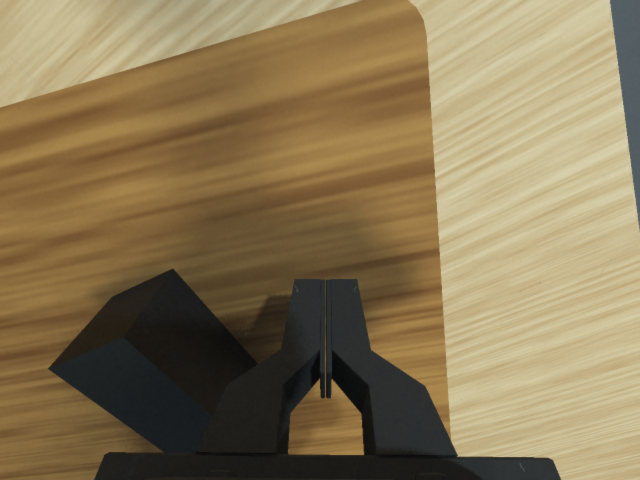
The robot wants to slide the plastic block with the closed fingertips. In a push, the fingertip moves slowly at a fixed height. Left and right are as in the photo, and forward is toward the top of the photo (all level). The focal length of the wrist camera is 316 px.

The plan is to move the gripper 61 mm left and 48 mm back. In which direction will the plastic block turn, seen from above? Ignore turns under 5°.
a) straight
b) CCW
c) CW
c
